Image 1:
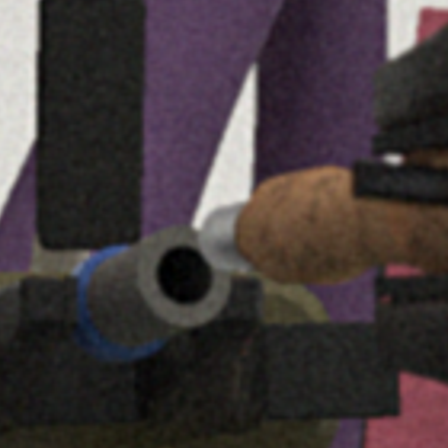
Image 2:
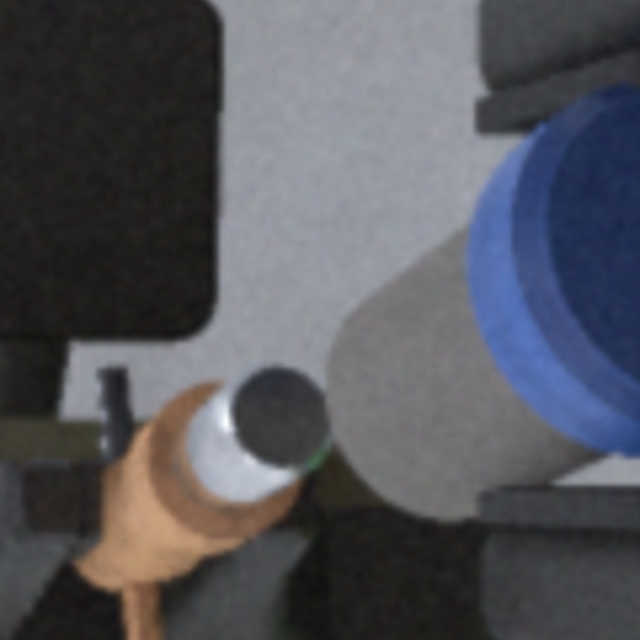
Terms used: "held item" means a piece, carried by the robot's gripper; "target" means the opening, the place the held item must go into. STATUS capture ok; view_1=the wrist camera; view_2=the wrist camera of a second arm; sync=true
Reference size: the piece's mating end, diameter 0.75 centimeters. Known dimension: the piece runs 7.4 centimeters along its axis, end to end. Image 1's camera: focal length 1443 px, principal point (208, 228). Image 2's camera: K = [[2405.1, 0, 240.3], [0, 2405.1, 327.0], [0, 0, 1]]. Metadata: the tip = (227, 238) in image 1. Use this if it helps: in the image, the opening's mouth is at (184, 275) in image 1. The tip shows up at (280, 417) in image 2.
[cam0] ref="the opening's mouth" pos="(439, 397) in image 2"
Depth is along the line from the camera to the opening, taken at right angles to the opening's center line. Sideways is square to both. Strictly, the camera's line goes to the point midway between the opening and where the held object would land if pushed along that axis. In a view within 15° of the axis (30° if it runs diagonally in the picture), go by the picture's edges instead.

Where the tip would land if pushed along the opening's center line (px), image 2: (432, 314)
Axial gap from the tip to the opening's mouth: 22.6 mm
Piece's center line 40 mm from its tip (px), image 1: (388, 217)

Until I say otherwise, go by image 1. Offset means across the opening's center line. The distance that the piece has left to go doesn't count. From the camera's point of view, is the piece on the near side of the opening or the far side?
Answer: The near side.

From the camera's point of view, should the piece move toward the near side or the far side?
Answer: Toward the far side.

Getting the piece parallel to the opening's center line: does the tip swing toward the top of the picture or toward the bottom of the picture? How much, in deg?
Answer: Down, 6°

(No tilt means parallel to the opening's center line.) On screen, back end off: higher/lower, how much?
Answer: Lower, 6°
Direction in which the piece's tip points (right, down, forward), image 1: [-0.33, 0.05, 0.94]
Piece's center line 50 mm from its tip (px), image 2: (153, 514)

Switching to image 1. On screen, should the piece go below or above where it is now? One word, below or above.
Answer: below

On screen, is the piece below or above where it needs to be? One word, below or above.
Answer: above
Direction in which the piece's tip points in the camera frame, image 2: [0.19, -0.19, -0.96]
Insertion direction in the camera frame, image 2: [0.34, -0.27, -0.90]

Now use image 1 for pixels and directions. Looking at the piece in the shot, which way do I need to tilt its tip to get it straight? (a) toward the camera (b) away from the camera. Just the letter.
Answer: a

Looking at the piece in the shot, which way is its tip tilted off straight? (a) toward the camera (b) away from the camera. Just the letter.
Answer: b
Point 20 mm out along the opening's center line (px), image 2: (301, 479)
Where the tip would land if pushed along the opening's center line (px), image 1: (151, 274)
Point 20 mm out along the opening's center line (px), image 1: (252, 244)

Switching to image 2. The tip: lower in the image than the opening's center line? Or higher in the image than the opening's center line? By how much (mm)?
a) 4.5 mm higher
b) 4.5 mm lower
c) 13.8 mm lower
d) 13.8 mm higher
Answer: a
